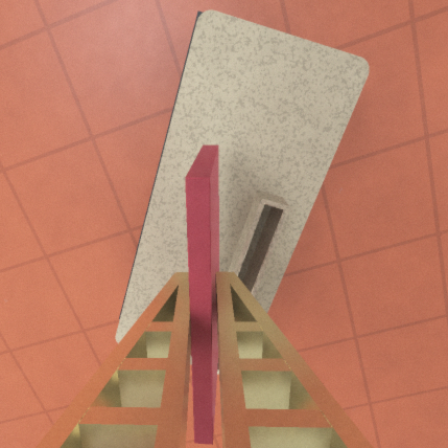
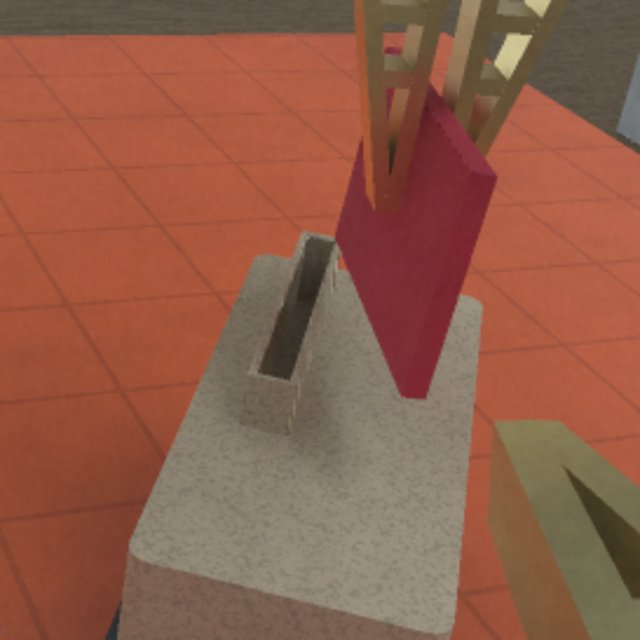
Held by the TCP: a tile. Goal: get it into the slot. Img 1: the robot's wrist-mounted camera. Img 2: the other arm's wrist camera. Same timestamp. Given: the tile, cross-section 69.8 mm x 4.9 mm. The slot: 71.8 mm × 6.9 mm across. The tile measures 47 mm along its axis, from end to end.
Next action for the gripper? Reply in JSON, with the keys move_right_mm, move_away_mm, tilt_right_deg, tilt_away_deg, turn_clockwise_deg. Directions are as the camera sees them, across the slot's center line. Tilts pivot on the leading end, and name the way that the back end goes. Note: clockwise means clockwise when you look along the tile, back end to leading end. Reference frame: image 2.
{"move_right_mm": -16.4, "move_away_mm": 18.6, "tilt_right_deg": -4, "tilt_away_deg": -2, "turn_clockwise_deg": 18}
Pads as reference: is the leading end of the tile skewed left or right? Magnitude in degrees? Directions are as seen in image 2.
Left, 4 degrees
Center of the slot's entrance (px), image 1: (240, 295)
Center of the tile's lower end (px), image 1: (211, 251)
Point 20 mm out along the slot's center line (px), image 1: (245, 324)
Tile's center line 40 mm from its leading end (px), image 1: (203, 315)
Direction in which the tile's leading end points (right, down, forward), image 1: [0.12, -0.38, 0.92]
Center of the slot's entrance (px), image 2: (300, 300)
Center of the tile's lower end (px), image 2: (375, 311)
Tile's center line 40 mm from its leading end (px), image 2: (426, 135)
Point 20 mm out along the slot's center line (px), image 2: (315, 220)
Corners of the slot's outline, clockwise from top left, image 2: (308, 234), (335, 240), (290, 379), (257, 372)
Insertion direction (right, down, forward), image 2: [-0.11, 0.86, 0.49]
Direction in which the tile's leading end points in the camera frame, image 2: [-0.17, 0.86, 0.48]
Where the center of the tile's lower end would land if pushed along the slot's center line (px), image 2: (365, 353)
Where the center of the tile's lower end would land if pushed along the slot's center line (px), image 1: (211, 240)
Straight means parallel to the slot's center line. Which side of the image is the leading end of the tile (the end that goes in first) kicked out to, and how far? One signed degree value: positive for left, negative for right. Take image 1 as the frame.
-4°
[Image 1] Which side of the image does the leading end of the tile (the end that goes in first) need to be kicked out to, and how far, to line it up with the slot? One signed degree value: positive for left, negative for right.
4°
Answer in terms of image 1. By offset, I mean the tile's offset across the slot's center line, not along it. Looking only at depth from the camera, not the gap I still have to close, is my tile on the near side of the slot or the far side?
It's on the near side.
